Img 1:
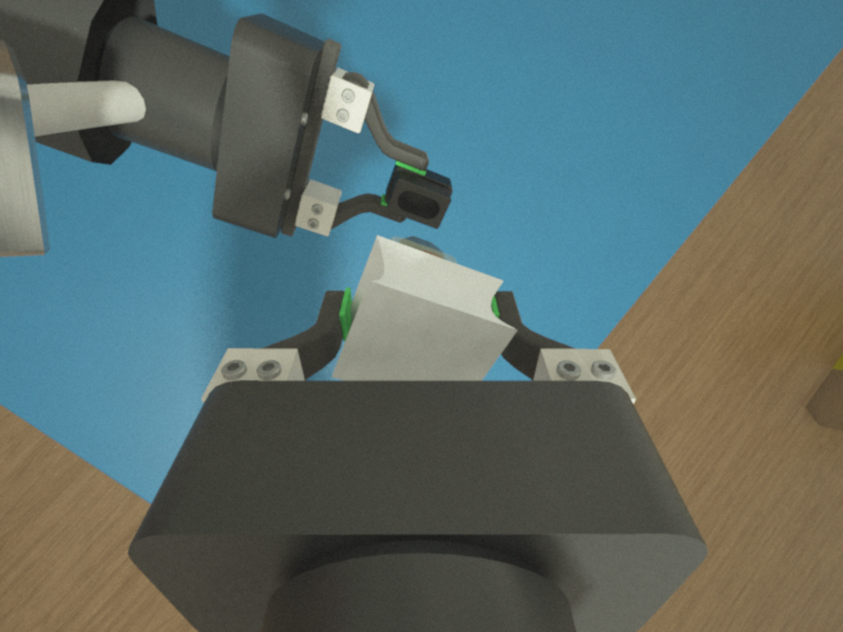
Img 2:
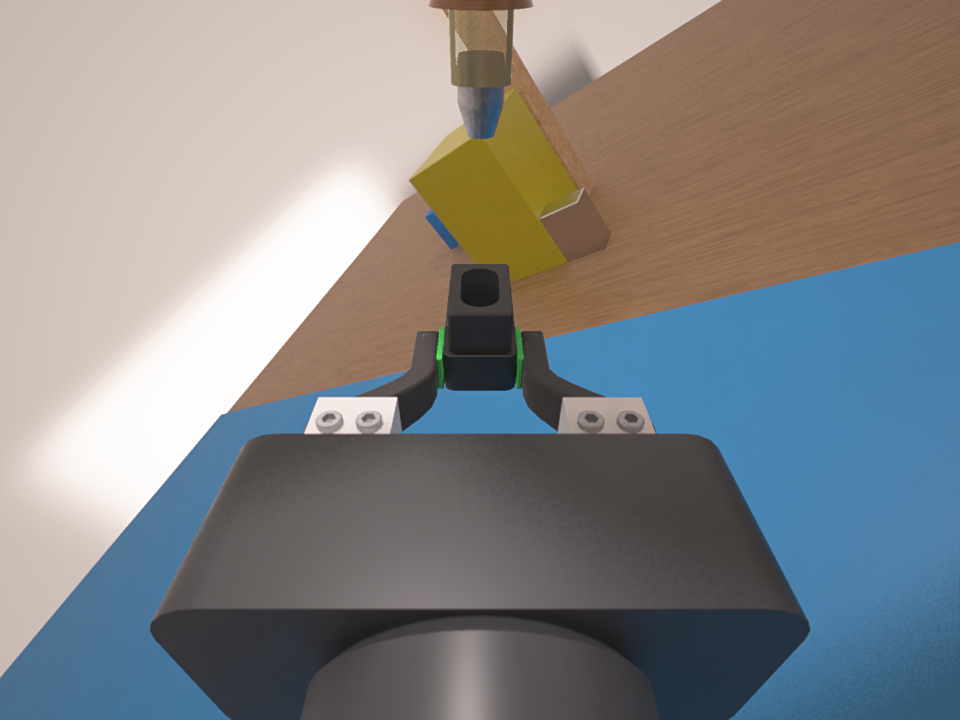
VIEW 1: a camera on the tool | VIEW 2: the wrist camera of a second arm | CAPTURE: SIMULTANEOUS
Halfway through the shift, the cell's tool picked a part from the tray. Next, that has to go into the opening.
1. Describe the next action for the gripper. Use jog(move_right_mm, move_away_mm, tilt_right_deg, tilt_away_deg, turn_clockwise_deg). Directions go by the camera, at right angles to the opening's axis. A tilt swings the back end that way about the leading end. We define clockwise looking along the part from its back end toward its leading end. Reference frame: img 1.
jog(-0.2, -0.3, 1, 0, 0)

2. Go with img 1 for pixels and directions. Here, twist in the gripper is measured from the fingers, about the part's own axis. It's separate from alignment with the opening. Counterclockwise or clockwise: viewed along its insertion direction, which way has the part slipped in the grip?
It has slipped clockwise in the grip.

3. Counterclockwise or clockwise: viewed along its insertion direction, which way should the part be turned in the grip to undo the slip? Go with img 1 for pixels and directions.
It should be turned counterclockwise in the grip.

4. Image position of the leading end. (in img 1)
(420, 245)

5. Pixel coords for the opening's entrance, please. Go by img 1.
(418, 205)

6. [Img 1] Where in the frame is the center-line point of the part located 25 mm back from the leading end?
(420, 280)

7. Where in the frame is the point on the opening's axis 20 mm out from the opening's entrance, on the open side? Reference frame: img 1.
(419, 224)

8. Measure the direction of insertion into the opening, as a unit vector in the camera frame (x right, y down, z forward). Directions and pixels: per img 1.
[-0.01, -0.61, 0.79]

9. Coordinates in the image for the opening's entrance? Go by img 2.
(479, 286)

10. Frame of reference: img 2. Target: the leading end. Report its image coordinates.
(480, 131)

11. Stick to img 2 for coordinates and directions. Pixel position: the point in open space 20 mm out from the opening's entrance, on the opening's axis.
(479, 212)

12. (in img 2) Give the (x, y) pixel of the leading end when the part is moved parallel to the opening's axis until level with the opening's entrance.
(480, 286)

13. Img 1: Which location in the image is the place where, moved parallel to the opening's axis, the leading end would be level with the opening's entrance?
(419, 205)

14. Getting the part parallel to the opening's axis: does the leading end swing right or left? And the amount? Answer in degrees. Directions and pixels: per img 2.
0°
